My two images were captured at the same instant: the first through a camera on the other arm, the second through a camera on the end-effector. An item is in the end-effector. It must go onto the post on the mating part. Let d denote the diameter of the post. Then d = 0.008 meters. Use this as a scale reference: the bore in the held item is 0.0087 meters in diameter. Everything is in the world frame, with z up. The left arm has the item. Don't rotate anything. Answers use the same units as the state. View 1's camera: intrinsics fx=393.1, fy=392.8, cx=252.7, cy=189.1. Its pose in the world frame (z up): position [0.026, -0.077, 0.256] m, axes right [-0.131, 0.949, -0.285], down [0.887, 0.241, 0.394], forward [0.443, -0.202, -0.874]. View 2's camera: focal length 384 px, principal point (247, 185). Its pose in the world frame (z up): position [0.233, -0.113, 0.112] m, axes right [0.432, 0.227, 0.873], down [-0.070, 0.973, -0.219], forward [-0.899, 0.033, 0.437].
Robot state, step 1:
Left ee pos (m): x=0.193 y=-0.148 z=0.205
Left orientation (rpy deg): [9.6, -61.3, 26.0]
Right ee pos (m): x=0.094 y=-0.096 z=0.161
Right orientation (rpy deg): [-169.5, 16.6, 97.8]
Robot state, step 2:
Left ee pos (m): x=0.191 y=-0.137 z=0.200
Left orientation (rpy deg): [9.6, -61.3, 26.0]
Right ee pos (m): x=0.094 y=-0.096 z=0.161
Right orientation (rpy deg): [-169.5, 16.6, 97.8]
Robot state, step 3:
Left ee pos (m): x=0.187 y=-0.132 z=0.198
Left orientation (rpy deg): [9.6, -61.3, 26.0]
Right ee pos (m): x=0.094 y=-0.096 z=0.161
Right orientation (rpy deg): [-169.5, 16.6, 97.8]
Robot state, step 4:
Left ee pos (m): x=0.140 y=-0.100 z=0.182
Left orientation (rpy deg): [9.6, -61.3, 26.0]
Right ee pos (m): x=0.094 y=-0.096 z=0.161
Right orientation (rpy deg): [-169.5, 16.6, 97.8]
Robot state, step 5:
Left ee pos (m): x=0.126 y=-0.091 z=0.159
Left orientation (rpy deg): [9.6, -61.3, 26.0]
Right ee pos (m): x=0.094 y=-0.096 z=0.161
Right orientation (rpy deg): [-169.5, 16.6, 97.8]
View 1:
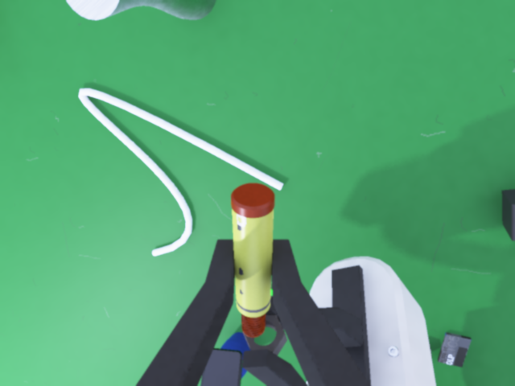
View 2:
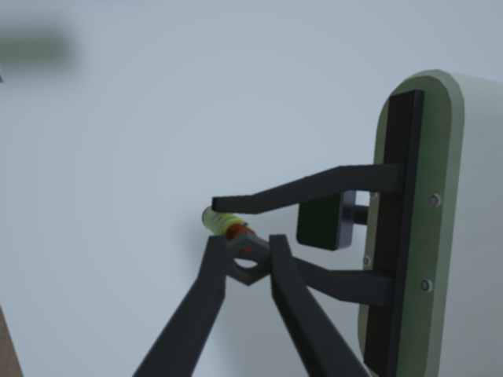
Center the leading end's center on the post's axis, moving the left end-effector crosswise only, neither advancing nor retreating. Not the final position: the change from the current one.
x=0.000 y=-0.003 z=0.001
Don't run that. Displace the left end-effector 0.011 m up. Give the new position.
x=0.126 y=-0.091 z=0.170
